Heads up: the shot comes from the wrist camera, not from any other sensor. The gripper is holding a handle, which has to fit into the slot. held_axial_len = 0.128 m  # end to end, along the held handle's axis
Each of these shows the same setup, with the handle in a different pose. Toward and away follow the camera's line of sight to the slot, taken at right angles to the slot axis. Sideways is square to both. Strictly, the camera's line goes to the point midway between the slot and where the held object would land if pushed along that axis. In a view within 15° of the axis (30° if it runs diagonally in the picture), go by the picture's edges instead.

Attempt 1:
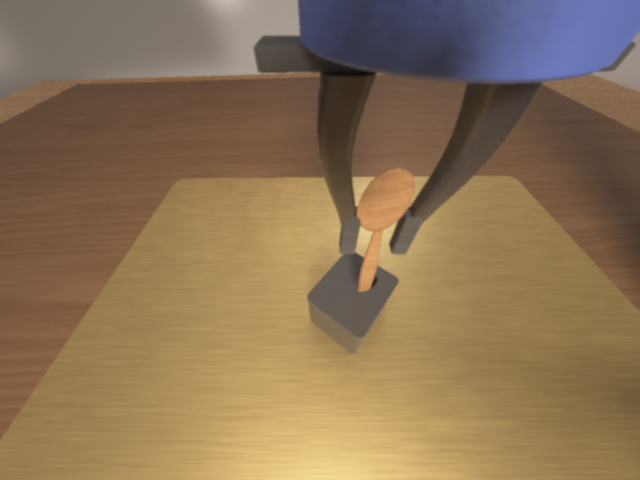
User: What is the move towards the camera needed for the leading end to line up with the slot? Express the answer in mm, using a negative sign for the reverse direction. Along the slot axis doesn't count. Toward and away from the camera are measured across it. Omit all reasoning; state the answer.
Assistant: -16.0
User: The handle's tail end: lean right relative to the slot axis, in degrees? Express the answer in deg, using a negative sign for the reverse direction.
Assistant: -1
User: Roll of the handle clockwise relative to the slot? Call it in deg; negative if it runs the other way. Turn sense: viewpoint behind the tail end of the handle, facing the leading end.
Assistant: 40
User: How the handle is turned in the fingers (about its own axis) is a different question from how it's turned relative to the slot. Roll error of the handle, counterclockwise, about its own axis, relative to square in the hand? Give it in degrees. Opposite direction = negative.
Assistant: 12
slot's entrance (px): (370, 281)
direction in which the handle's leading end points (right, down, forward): [0.07, 0.57, 0.82]
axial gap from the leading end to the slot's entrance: 9.3 mm

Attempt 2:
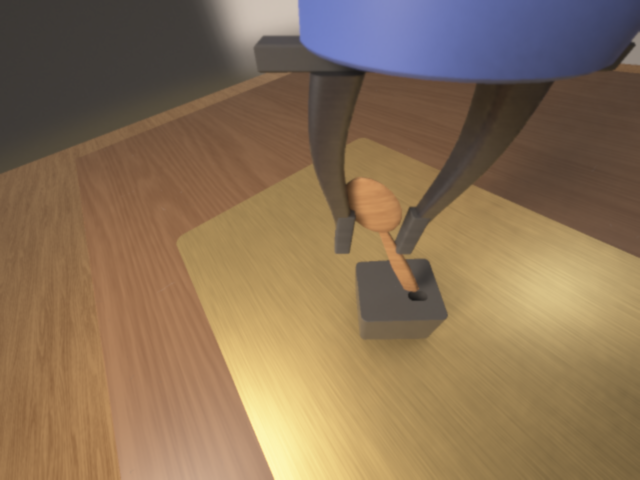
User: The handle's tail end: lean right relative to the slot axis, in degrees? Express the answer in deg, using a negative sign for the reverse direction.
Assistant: -17
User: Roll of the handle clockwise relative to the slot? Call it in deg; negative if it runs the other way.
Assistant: 20
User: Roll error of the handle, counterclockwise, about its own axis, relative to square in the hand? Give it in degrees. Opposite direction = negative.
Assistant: -19
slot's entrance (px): (417, 295)
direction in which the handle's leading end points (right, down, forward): [0.48, 0.54, 0.70]
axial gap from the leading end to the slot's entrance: 12.6 mm

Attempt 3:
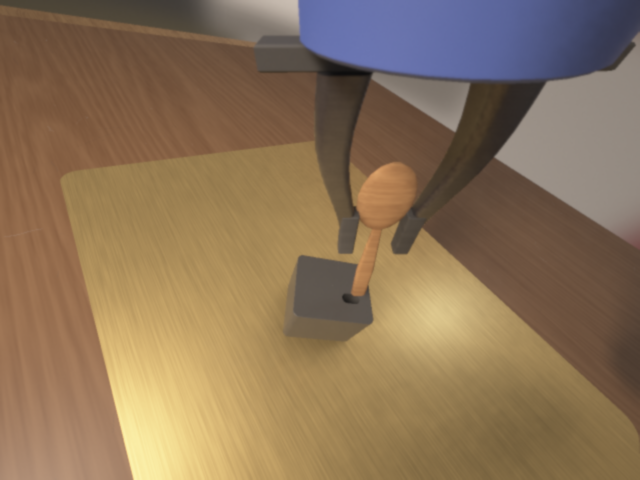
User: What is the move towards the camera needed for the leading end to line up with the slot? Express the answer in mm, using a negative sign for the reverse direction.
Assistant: 1.8
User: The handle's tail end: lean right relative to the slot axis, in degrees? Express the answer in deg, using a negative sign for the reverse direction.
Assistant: -11
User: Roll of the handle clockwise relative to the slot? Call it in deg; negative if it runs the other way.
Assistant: 0
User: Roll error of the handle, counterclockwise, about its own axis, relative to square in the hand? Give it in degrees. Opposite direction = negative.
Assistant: 0
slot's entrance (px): (350, 298)
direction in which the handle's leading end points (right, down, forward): [0.01, 0.62, 0.78]
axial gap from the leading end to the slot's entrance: 9.3 mm

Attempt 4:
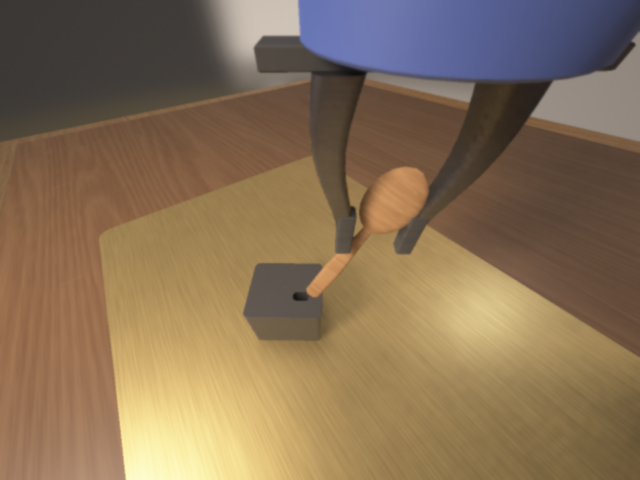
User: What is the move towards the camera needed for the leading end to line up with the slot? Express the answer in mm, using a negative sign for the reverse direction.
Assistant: -10.7
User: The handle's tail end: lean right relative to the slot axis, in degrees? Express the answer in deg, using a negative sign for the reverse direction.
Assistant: 23
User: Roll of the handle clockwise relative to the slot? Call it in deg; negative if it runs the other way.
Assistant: 23
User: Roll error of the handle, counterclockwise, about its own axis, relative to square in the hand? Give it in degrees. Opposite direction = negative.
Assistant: -24
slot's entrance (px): (301, 296)
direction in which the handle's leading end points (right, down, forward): [-0.40, 0.59, 0.70]
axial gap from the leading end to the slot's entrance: 21.4 mm

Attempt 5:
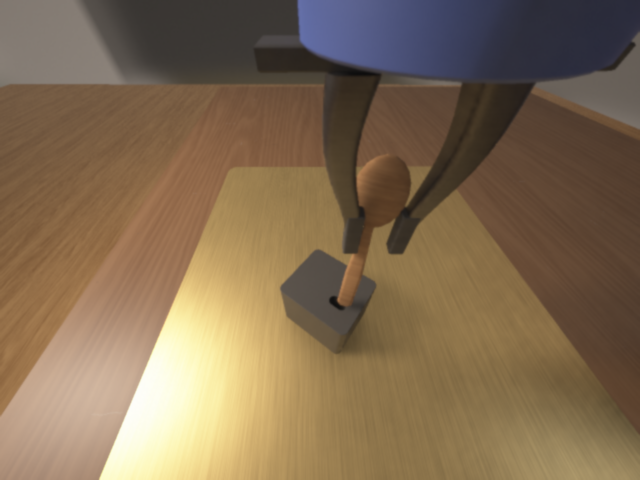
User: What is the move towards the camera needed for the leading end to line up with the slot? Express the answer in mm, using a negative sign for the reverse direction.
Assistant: -1.7
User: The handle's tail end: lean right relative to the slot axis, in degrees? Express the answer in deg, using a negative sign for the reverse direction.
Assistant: 2
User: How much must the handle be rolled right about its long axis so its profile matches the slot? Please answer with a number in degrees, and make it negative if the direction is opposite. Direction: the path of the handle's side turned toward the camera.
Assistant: -19
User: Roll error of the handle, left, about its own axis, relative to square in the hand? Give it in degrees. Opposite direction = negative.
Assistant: 16
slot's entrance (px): (337, 302)
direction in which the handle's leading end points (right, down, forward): [-0.09, 0.71, 0.69]
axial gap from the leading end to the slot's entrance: 4.4 mm

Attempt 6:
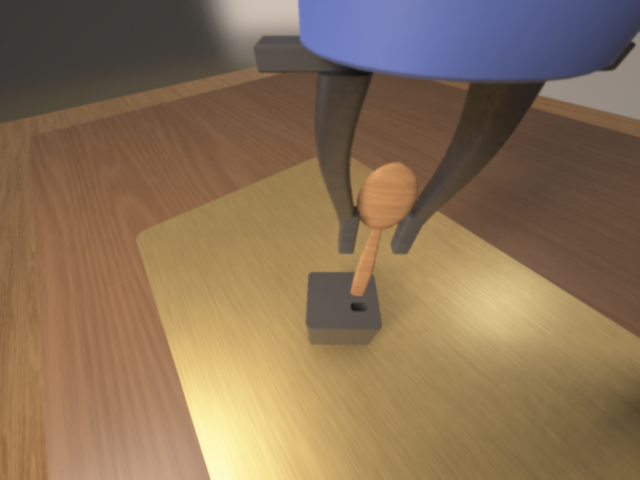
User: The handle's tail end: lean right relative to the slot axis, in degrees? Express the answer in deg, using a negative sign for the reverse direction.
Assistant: 0
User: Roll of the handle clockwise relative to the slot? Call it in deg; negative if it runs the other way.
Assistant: 5
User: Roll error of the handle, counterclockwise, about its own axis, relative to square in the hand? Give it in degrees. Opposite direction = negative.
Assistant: -5
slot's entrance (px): (358, 306)
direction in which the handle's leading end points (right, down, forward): [0.00, 0.62, 0.79]
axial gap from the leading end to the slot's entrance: 29.0 mm

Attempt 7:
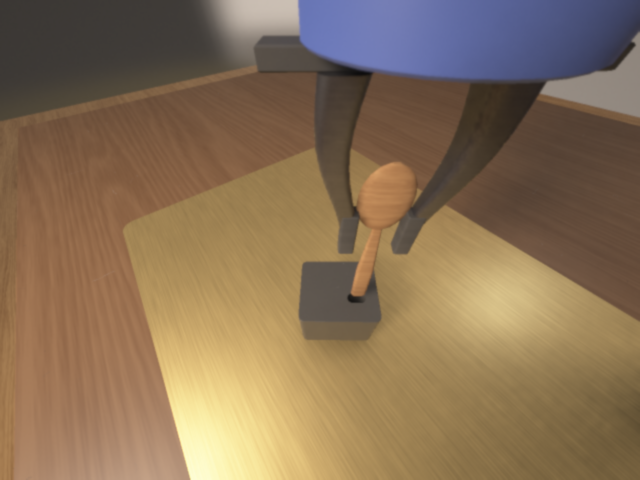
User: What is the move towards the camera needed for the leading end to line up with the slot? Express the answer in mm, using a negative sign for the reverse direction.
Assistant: 0.0
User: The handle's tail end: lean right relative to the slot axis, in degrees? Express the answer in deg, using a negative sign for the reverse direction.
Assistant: 0
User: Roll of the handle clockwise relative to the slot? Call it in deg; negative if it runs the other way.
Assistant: 0
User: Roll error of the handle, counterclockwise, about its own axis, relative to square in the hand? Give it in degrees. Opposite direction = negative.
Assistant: 0
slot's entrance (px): (356, 298)
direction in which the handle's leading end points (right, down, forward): [0.01, 0.62, 0.78]
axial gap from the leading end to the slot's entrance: 7.3 mm

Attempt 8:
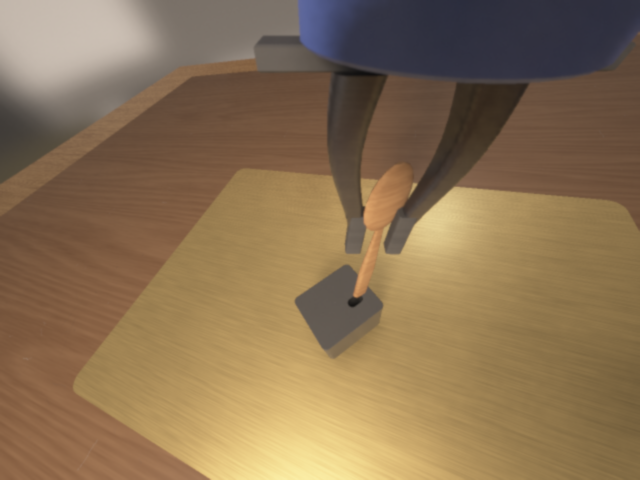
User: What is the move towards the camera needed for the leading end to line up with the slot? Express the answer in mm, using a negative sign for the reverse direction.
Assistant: -4.8
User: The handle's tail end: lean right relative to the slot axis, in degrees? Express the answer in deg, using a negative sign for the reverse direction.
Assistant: 8
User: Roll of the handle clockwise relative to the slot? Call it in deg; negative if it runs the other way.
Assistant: 5
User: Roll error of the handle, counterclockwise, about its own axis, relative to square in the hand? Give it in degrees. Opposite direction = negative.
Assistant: 29
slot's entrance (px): (355, 300)
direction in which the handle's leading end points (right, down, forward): [0.01, 0.62, 0.78]
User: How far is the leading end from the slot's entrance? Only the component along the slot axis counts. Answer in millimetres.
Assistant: Can't tell exactly at this size: about 9 to 33 mm. A closer look would settle it.
